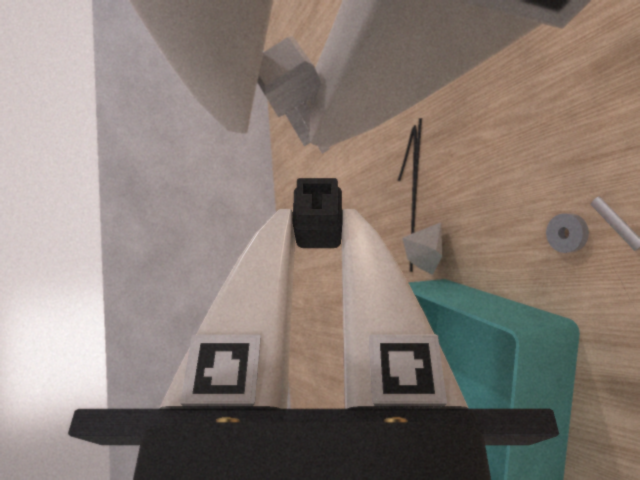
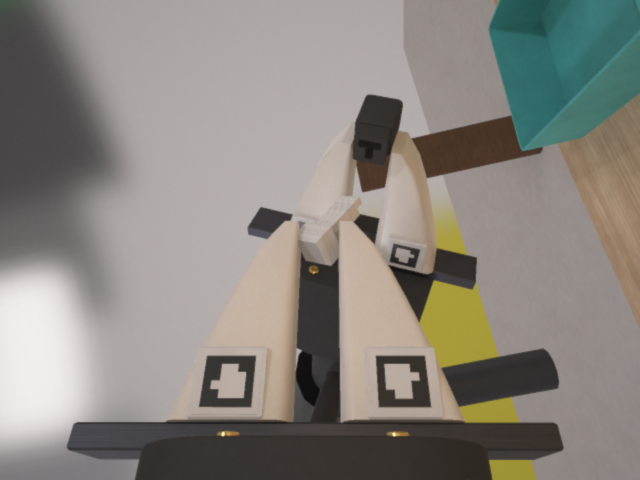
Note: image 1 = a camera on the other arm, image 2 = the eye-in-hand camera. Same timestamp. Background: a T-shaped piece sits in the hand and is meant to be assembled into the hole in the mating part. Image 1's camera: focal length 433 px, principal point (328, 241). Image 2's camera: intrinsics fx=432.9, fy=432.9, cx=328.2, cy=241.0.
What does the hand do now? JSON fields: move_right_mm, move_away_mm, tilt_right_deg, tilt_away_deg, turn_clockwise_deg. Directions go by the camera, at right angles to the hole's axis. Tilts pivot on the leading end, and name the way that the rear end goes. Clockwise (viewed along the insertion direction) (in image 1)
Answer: {"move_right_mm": -1.4, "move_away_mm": 0.3, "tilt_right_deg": 18, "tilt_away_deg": -5, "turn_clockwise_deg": 26}
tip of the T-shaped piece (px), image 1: (320, 142)
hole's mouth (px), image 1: (317, 196)
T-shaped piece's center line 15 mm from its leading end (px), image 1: (296, 98)
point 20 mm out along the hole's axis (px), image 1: (315, 158)
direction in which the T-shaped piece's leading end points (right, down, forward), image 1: [0.31, 0.41, 0.86]
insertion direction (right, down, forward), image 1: [0.00, 0.37, 0.93]
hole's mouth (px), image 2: (369, 150)
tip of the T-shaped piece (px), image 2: (354, 204)
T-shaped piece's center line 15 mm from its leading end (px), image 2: (329, 232)
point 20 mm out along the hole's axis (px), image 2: (355, 187)
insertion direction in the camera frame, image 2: [0.28, -0.77, 0.57]
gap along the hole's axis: 27.5 mm
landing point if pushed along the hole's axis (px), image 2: (372, 151)
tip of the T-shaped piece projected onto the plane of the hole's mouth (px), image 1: (321, 196)
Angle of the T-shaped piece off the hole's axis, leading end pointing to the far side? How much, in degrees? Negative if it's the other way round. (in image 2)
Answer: +1
